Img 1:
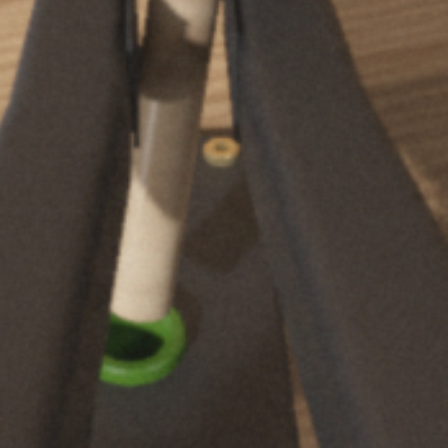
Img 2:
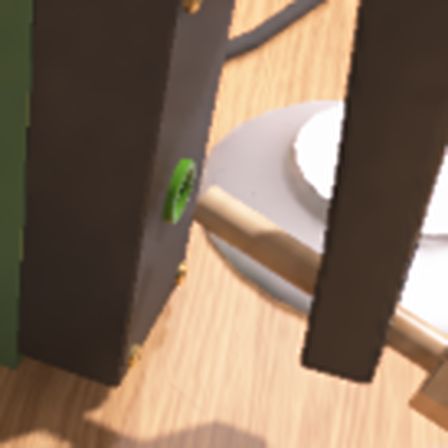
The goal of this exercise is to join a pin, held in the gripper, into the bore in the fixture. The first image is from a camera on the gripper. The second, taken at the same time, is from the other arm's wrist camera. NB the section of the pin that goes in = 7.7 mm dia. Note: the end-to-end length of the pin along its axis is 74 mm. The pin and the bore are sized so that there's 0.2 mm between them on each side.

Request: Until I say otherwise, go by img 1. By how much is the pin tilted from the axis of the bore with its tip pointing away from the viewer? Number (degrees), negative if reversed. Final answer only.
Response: -10

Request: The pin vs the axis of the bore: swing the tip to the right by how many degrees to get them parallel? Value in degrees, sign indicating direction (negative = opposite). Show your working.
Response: Tip at (138, 301)
30 mm back along its center line: (174, 61)
If it were straight, that would be at (121, 84)
The difference has a component of 56.1 px to the right
At about 9.46 px/mm, that's 56.1 / 9.46 = 5.9 mm
Its tail end leans asin(5.9 / 30) = 11° that way, so its tip points to the left
Answer: +11

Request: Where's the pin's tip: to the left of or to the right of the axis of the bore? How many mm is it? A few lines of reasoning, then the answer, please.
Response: Tip at (138, 301), bore at (131, 329)
Gap along the axis ≈ 4.3 mm
Pushed straight in, it lands at (140, 329)
Its miss has a component of 9.5 px to the right
Scale that way ≈ 8.62 px/mm
Offset = 9.5 / 8.62 = 1.1 mm
Answer: 1.1 mm right

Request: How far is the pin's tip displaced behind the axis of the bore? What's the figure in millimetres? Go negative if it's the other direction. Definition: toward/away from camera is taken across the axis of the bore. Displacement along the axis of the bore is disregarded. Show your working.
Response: Img 1: tip at (138, 301), bore at (131, 329)
Img 2: tip at (203, 203), bore at (183, 193)
Let g be the gap along the axis, d the offset away from img 1's camera, and s the offset to the right in img 1
s ≈ 1.1 mm
In img 1 it looks 3.0 mm out along the axis: 0.71 g + 0.71 d = 3.0
In img 2 it looks 4.1 mm out along the axis: 0.98 g + 0.12 d - 0.14 s = 4.1
Solving: g = 4.4 mm, d = -0.1 mm
Answer: -0.1
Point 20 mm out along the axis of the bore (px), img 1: (119, 193)
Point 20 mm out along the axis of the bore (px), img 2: (283, 224)
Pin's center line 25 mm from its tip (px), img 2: (313, 274)
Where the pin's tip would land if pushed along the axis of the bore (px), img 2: (181, 196)

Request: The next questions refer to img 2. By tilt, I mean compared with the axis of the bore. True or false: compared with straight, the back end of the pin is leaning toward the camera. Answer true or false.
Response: true
